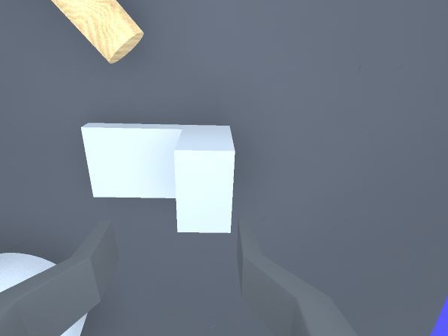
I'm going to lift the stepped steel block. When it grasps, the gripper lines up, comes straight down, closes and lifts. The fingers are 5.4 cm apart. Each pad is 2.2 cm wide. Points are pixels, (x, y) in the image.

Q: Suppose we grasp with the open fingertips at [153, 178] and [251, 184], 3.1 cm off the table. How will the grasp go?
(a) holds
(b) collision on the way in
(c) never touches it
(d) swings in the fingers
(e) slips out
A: a
